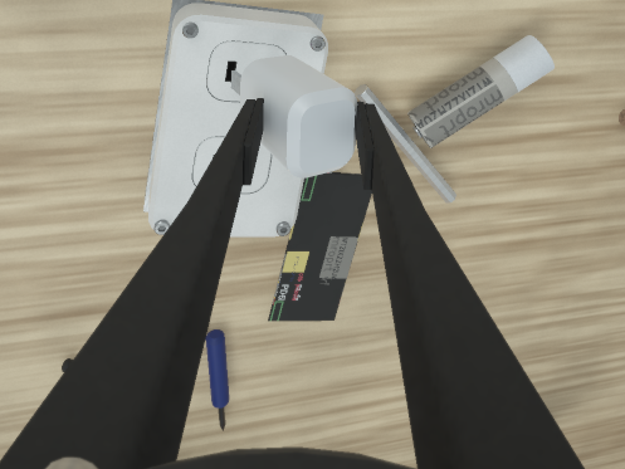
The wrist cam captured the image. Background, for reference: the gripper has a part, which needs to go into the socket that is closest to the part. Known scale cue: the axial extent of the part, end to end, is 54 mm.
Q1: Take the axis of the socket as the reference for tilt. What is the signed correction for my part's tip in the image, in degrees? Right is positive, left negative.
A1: 15°
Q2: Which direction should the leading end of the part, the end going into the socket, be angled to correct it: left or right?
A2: right
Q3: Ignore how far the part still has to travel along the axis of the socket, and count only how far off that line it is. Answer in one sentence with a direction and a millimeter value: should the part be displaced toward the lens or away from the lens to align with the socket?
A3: It should be displaced 2.3 mm away from the lens.
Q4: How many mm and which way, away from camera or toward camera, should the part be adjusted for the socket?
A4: 2.3 mm away from the camera.
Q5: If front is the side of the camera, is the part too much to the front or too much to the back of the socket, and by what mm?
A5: Too much to the front, 2.3 mm.
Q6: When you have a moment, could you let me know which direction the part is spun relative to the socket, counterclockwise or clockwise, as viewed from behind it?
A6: Counterclockwise
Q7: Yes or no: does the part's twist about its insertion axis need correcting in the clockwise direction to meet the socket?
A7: Yes
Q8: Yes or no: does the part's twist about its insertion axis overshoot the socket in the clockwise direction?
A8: No
